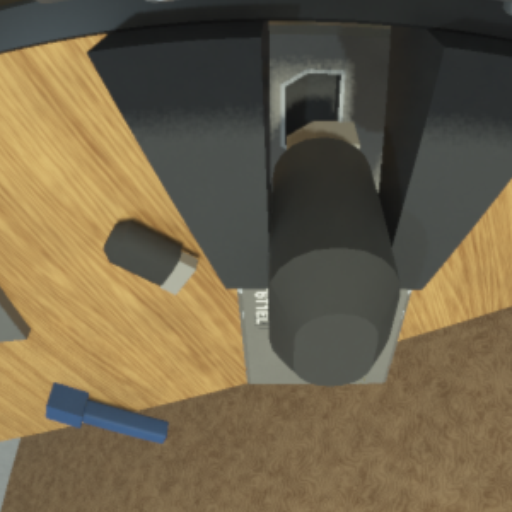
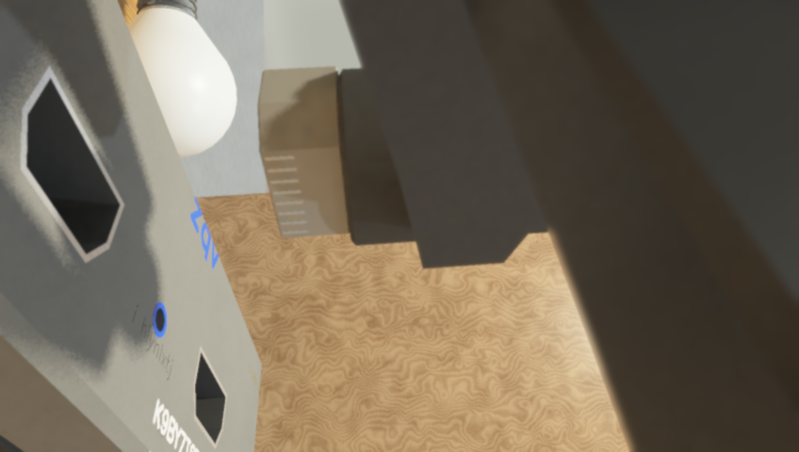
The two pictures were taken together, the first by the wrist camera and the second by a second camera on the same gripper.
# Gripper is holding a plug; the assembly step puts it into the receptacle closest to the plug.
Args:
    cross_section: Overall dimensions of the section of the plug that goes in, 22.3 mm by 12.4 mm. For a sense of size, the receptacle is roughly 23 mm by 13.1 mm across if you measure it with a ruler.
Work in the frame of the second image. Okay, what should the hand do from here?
It's lined up and straight, so push it straight in.
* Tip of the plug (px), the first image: [318, 170]
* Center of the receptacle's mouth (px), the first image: [311, 116]
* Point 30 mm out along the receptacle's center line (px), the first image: [319, 180]
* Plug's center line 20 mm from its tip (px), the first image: [324, 232]
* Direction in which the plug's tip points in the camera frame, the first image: [0.00, -0.74, 0.68]
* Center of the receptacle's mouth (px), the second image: [74, 179]
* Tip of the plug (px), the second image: [273, 166]
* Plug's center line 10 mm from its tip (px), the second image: [347, 162]
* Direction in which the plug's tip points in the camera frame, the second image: [-1.00, 0.07, -0.06]
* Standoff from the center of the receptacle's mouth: 26.5 mm
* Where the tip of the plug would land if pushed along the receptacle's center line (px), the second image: [74, 179]
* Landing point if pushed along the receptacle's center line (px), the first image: [311, 116]
